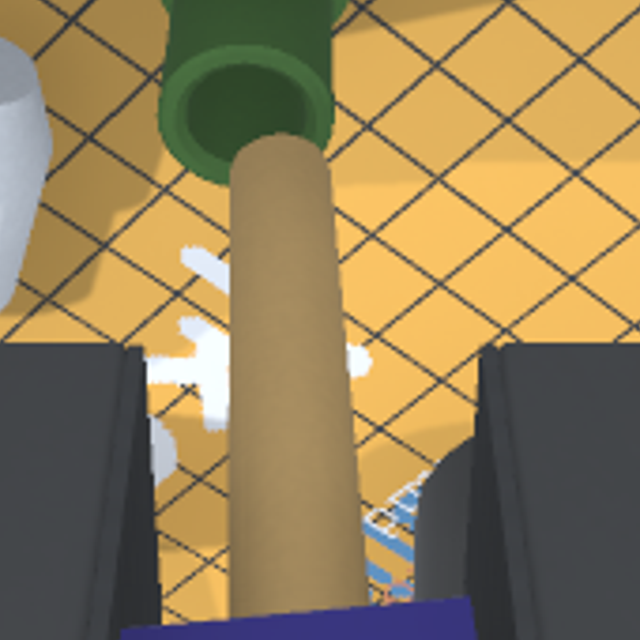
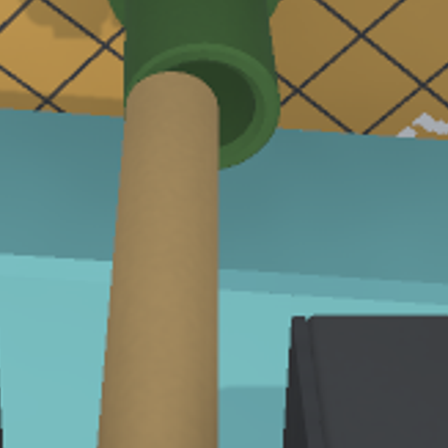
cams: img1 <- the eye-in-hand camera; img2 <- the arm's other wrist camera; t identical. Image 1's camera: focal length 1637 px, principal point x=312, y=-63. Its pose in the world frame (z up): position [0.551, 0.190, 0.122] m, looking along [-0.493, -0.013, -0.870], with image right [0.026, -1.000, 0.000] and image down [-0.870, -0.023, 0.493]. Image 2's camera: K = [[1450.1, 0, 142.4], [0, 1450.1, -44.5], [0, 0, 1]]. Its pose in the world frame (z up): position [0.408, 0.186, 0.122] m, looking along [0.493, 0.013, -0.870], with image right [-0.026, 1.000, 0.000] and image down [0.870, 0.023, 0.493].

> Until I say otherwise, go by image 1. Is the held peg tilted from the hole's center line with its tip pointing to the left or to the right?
left

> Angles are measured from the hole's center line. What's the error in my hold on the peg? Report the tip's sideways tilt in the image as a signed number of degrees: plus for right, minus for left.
-2°

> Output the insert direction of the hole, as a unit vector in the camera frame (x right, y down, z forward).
[0.00, -0.49, 0.87]

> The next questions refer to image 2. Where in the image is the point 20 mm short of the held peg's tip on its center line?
x=164, y=289

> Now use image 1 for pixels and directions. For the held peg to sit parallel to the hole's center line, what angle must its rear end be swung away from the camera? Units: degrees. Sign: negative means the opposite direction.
3

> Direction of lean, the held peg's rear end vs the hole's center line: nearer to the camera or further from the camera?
nearer

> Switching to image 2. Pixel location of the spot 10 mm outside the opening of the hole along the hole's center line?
x=206, y=188

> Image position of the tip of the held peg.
x=171, y=108

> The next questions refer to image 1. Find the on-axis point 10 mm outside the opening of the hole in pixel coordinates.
x=240, y=207

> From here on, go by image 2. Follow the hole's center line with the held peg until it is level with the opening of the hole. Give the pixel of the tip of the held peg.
x=171, y=86

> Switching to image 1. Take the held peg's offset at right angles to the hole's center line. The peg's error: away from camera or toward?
Away from the camera.

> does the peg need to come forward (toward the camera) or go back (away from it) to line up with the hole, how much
forward, 2.5 mm

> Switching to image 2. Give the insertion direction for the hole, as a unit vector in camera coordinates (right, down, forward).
[0.00, -0.49, 0.87]

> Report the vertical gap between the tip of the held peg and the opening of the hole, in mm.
3.2

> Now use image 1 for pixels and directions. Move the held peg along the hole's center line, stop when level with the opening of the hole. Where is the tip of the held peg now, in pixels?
x=281, y=150

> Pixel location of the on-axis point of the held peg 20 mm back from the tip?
x=288, y=363

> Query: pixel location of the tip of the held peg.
x=280, y=176

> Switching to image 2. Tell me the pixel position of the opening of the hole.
x=202, y=112

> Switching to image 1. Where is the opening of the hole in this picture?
x=245, y=122
